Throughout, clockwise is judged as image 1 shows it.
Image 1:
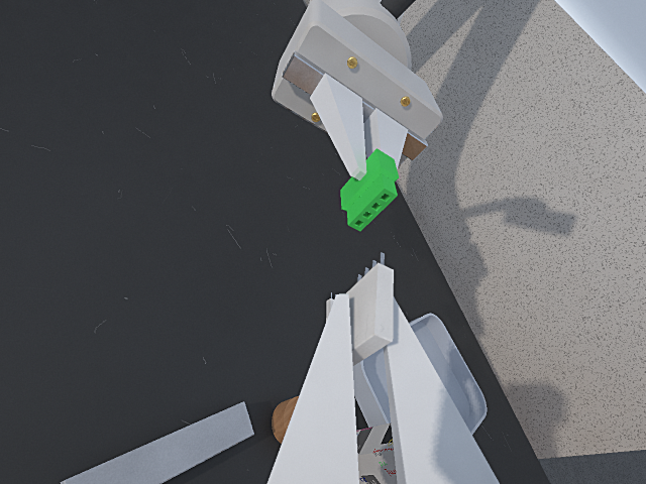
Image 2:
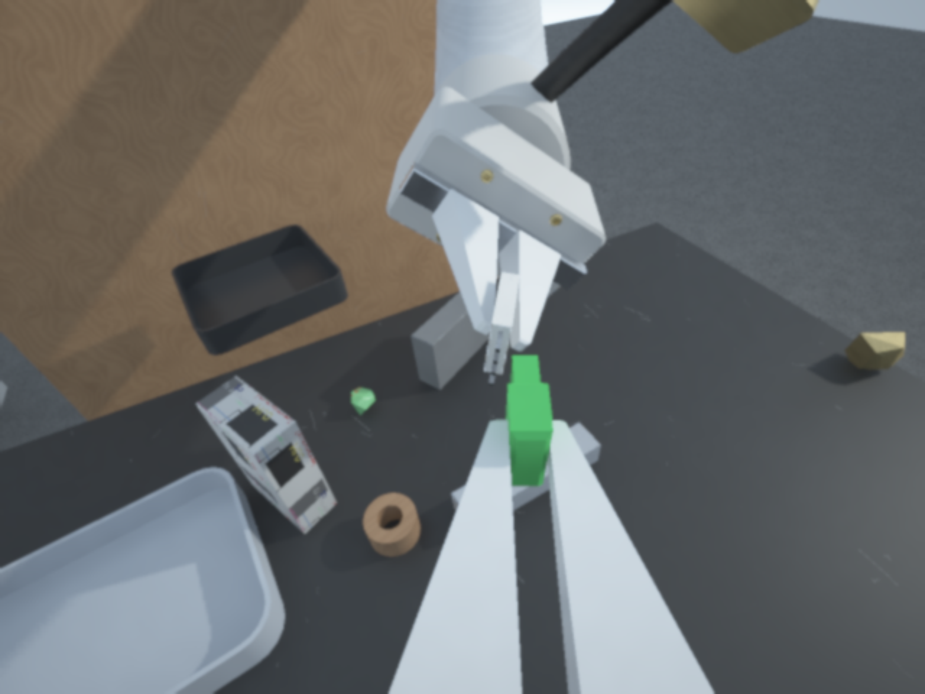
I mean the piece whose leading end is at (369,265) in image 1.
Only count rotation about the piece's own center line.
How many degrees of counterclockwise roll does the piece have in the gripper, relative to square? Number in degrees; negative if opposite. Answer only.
-29
